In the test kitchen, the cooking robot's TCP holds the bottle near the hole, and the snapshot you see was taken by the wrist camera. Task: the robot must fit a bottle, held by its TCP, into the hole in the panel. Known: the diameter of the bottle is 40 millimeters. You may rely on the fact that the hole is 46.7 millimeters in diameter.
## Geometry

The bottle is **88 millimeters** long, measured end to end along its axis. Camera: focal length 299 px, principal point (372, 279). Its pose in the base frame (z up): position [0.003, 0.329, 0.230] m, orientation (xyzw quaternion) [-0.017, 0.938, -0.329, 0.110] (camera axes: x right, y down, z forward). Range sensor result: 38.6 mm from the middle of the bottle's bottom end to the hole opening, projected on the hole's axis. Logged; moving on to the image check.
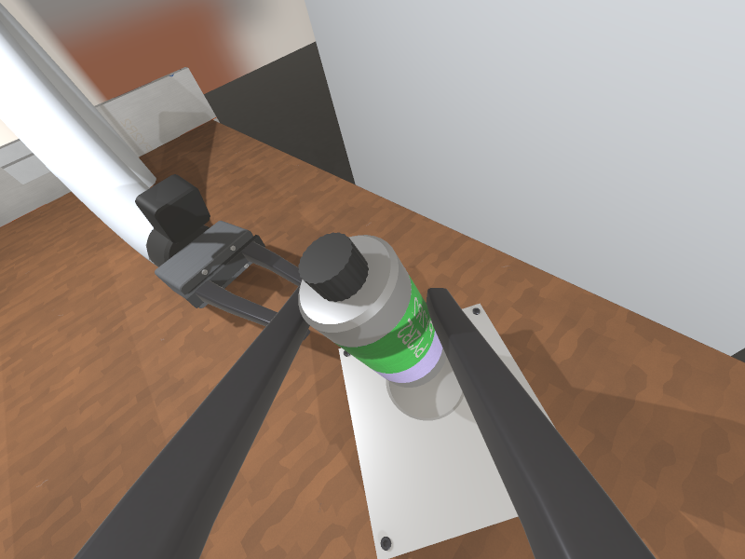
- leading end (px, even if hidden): (411, 350)
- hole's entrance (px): (424, 378)
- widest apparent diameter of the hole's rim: 75 px
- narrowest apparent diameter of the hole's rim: 72 px
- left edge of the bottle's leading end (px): (380, 358)
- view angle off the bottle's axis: 26°
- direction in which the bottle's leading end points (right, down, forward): [0.41, 0.52, 0.75]
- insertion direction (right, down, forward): [0.20, 0.62, 0.76]
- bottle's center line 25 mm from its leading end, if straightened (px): (406, 327)
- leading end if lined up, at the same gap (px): (420, 351)
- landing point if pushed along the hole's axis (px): (417, 376)

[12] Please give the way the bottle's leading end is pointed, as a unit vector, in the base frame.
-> [-0.22, -0.10, -0.97]

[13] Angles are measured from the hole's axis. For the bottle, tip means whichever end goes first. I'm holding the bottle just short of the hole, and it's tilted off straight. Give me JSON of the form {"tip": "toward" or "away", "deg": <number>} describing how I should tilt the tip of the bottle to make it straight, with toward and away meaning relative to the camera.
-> {"tip": "toward", "deg": 3}

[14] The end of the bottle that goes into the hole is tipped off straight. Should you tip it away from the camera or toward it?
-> toward

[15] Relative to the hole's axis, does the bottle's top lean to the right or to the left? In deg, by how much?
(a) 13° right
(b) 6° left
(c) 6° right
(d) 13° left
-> d

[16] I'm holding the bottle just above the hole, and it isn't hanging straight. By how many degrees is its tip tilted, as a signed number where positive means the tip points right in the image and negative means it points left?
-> 13°

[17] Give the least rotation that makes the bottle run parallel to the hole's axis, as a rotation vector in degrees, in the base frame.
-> [6, -12, 0]

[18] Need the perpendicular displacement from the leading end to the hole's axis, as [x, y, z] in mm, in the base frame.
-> [-4.9, 0.6, 0.0]

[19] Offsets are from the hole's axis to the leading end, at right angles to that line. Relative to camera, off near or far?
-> Far

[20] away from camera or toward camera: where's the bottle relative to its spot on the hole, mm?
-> away from camera, 2 mm

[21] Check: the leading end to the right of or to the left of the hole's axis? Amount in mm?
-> left, 5 mm

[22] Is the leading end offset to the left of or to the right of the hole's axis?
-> left
